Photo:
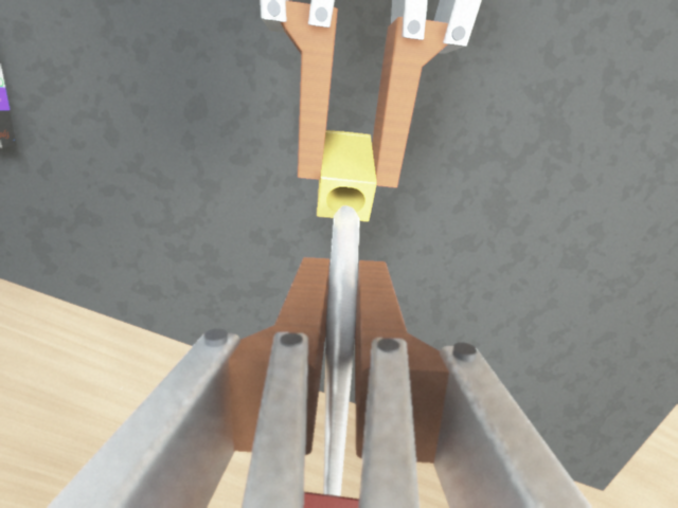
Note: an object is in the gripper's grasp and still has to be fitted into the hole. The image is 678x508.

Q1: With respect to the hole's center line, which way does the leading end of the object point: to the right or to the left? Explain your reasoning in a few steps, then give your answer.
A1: Leading end at (347, 210)
50 mm back along its center line: (340, 329)
If it were straight, that would be at (350, 311)
The difference has a component of 10.5 px to the left
At about 3.36 px/mm, that's 10.5 / 3.36 = 3.1 mm
Its rear end leans asin(3.1 / 50) = 4° that way, so its leading end points to the right
Answer: right
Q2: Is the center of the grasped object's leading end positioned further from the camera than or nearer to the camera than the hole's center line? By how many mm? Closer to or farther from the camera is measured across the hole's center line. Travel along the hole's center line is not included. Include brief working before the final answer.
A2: Leading end at (347, 210), hole at (345, 200)
Gap along the axis ≈ 0.8 mm
Pushed straight in, it lands at (347, 209)
Its miss has a component of 8.6 px further from the camera
Scale that way ≈ 2.19 px/mm
Offset = 8.6 / 2.19 = 3.9 mm
Answer: further, 3.9 mm
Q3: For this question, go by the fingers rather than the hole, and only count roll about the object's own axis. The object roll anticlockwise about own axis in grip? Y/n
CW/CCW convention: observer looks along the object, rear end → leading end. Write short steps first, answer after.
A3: Across its leading end, its midline runs from (340, 207) to (353, 212)
Square in the fingers, that would run from (339, 209) to (354, 210)
So it's rolled about 23° clockwise
Answer: no
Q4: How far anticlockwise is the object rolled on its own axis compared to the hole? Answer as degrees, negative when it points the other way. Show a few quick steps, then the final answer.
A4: Across its leading end, its midline runs from (340, 207) to (353, 212)
Matched to the hole, that would run from (339, 209) to (354, 211)
So it's rolled about 18° clockwise
Answer: -18
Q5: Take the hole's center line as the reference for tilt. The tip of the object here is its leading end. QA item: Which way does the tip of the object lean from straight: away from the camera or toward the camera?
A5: The tip leans 11° toward the camera.
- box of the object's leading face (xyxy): [339, 205, 354, 214]
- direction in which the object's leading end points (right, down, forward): [0.05, -0.79, 0.61]
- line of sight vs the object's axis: 47°
